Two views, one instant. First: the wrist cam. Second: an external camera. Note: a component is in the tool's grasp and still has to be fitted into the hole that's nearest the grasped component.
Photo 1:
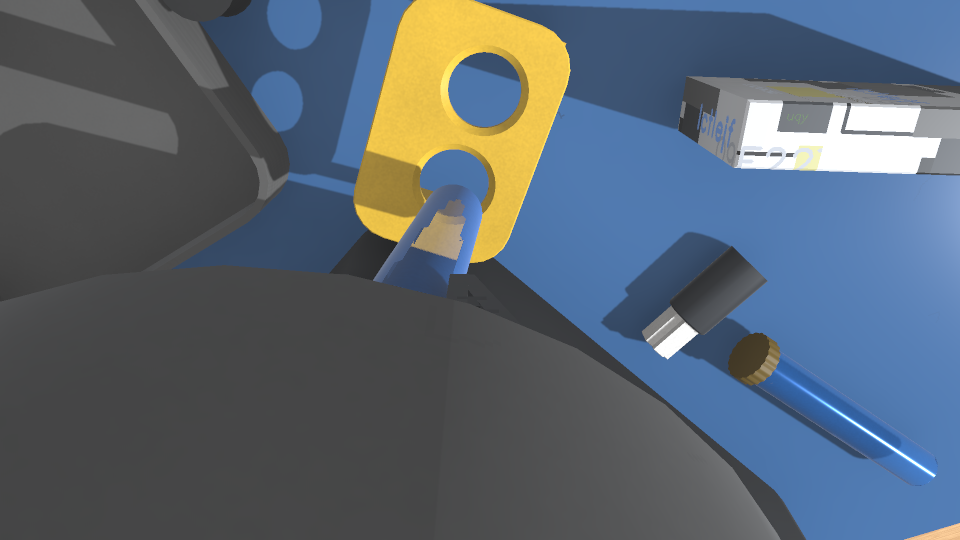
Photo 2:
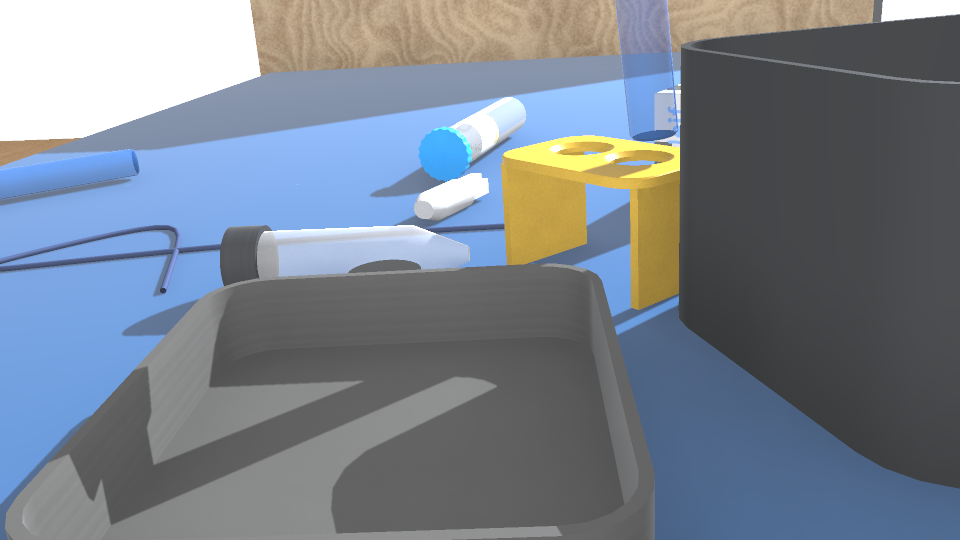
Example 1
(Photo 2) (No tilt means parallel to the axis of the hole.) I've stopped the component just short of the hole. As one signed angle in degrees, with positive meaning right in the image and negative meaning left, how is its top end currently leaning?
-5°
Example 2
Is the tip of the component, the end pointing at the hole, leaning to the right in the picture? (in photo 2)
Yes
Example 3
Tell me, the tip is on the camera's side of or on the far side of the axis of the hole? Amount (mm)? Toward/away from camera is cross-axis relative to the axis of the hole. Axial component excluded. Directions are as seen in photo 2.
Camera's side, 2 mm
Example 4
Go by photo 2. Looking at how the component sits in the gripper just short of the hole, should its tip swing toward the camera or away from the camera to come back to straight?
Its tip should swing 2° toward the camera.
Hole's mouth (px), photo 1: (453, 185)
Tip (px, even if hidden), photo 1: (453, 212)
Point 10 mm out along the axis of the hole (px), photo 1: (452, 196)
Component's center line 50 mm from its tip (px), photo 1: (423, 278)
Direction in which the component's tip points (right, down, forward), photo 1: [0.07, -0.33, 0.94]
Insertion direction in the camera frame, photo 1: [0.00, -0.40, 0.92]
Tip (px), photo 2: (654, 135)
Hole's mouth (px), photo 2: (638, 157)
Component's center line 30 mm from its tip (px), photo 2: (644, 38)
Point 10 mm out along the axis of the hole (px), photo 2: (638, 126)
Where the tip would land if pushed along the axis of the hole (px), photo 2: (654, 158)
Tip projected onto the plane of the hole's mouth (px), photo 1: (454, 203)
